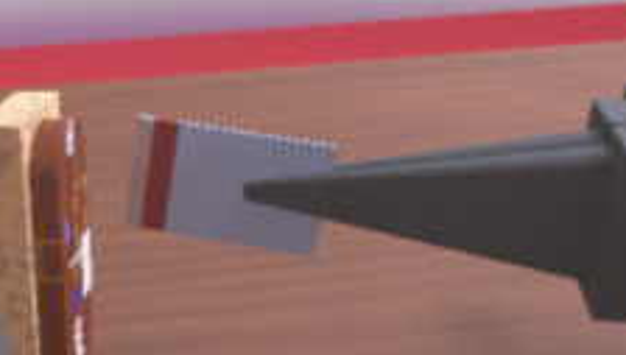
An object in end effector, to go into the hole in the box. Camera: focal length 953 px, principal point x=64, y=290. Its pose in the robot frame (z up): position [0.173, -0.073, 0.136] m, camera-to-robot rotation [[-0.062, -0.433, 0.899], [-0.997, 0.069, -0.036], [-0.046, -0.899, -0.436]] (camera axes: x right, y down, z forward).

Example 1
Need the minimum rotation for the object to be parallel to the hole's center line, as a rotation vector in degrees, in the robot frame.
[-7, 3, -2]

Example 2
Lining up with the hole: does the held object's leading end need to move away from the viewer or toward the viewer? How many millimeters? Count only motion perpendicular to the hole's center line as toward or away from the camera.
Hard to tell from this view: probably between 23.0 mm toward and 13.0 mm toward. A closer look or another angle would help.

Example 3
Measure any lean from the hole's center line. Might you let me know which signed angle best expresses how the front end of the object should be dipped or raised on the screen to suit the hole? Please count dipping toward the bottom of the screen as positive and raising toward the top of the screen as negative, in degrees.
+6°

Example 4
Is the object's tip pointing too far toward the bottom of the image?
No

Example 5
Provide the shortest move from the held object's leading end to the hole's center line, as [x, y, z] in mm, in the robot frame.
[-20.0, 7.1, -3.5]

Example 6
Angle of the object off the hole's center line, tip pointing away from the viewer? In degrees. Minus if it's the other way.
-5

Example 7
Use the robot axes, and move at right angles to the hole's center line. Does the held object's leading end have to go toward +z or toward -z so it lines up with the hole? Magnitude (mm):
-z, 3.5 mm

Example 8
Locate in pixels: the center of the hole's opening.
x=71, y=215

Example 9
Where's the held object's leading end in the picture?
x=130, y=171

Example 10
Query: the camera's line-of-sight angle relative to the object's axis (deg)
83°

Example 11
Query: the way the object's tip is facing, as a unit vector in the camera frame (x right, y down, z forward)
[-0.97, -0.18, 0.17]

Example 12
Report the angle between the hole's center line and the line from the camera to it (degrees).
75°

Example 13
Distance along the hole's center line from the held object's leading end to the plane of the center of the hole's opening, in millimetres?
8.9 mm

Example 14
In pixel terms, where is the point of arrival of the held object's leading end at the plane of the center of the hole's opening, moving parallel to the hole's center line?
x=94, y=169

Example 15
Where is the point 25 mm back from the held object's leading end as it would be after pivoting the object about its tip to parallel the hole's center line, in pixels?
x=236, y=176
